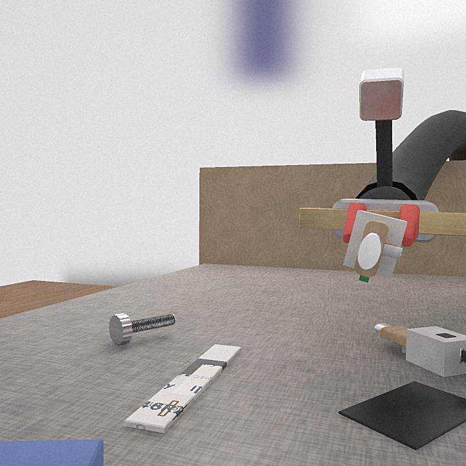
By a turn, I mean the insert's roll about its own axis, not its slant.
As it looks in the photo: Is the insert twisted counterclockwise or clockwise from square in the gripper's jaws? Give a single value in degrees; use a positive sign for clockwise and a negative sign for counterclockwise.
+12
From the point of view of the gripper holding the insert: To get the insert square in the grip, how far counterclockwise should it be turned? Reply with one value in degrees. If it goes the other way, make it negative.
-12
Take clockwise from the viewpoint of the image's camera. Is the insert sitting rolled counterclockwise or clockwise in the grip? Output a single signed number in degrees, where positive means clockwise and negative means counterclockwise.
+12
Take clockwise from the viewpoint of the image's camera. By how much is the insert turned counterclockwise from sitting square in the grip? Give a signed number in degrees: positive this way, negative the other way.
-12
